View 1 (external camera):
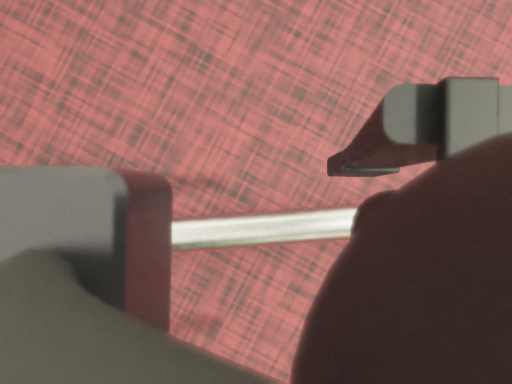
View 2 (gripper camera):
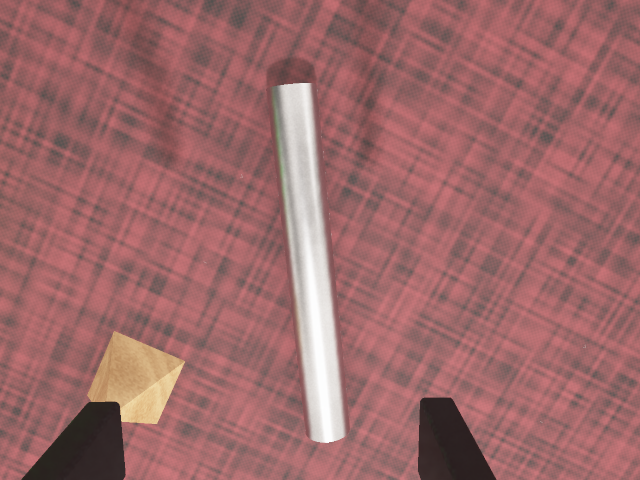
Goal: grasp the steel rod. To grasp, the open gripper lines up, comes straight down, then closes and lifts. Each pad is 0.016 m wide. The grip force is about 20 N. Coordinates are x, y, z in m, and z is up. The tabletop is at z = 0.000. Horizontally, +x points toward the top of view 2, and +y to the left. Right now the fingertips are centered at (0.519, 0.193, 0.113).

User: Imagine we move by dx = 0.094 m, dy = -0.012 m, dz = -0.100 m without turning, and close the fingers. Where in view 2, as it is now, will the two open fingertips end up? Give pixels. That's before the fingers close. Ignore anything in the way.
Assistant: (231, 70) and (405, 69)

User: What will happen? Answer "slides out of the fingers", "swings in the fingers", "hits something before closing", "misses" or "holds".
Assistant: slides out of the fingers

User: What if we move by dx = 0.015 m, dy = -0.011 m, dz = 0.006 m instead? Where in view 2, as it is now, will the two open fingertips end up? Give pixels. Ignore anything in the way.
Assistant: (160, 390) and (478, 386)

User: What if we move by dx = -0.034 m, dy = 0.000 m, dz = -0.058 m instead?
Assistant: (190, 434) and (381, 431)
